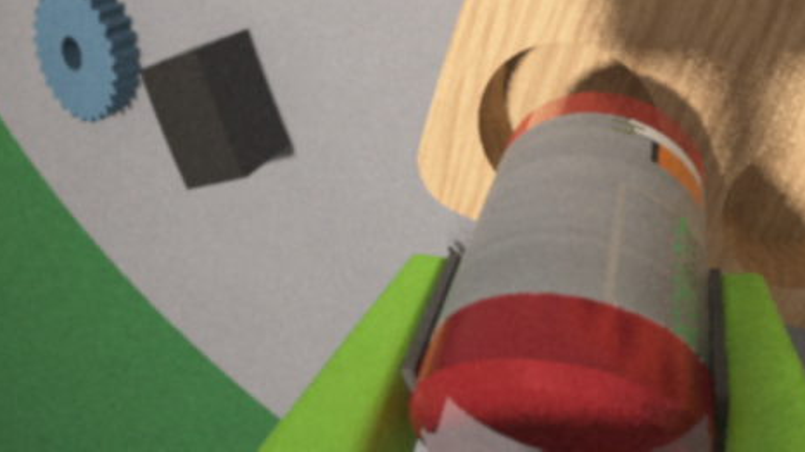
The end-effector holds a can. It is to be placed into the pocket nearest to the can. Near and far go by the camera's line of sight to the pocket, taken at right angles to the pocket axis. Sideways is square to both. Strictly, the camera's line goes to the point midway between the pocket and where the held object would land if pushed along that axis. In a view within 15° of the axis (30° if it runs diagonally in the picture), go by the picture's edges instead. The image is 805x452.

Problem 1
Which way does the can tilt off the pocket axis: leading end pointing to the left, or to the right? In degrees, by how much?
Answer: Left, 3°
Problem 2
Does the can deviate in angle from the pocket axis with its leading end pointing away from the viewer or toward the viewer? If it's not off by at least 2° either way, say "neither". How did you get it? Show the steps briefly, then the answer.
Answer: Leading end at [604, 172]
50 mm back along its center line: [562, 430]
If it were straight, that would be at [555, 376]
The difference has a component of 54.2 px away from the viewer
At about 6.28 px/mm, that's 54.2 / 6.28 = 8.6 mm
Its back end leans asin(8.6 / 50) = 10° that way, so its leading end points toward the viewer
=> Toward
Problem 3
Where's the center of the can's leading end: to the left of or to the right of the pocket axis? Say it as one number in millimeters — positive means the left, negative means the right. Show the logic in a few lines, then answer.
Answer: Leading end at [604, 172], pocket at [567, 132]
Gap along the axis ≈ 14.0 mm
Pushed straight in, it lands at [613, 139]
Its miss has a component of 45.7 px to the right
Scale that way ≈ 5.5 px/mm
Offset = 45.7 / 5.5 = 8.3 mm
=> -8.3
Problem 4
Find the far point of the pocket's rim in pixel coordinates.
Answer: [542, 208]
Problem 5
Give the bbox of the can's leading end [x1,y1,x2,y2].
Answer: [520, 97, 691, 236]
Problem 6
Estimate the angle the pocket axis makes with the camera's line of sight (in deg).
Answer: 24°
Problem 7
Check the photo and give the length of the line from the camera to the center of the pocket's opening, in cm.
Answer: 12.9 cm
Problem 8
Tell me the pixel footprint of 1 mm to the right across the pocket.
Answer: 5.5
